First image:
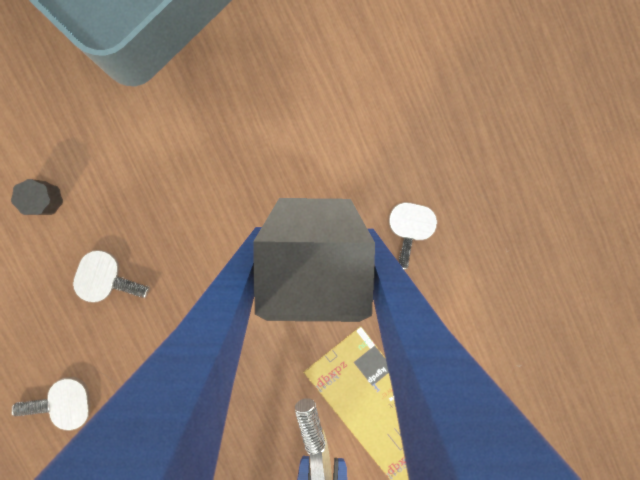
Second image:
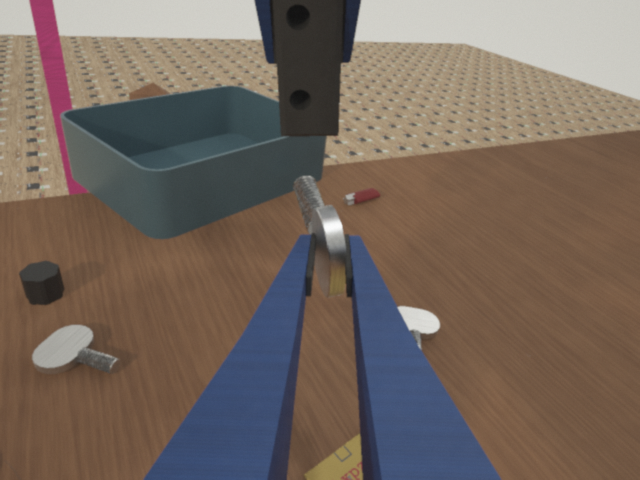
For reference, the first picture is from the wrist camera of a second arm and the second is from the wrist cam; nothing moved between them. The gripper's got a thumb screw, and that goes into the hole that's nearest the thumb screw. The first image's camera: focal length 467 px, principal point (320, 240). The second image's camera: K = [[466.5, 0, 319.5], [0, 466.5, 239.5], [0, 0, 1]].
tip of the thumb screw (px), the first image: (304, 405)
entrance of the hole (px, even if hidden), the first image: (302, 262)
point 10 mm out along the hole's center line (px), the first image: (302, 291)
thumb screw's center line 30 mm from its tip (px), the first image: (321, 467)
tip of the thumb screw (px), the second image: (304, 184)
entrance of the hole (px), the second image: (300, 100)
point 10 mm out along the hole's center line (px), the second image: (300, 111)
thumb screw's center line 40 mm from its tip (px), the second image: (337, 279)
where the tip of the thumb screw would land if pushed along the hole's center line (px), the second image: (302, 107)
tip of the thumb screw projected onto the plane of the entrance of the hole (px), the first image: (306, 259)
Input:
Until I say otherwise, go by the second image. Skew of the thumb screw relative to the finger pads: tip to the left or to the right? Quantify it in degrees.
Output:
left, 16°
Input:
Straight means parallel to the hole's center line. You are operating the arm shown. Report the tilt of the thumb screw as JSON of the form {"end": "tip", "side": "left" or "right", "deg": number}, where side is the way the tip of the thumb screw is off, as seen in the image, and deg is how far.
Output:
{"end": "tip", "side": "left", "deg": 13}
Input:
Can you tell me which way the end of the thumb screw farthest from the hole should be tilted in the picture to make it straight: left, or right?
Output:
Left
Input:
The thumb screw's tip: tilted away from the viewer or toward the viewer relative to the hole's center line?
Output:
toward
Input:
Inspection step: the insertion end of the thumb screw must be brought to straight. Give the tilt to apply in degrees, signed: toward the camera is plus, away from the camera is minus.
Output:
-7°
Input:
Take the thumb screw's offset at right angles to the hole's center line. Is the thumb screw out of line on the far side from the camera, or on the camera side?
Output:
On the far side from the camera, 3.4 mm.
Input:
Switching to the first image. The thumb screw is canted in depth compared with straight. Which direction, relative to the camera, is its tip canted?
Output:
Toward the camera
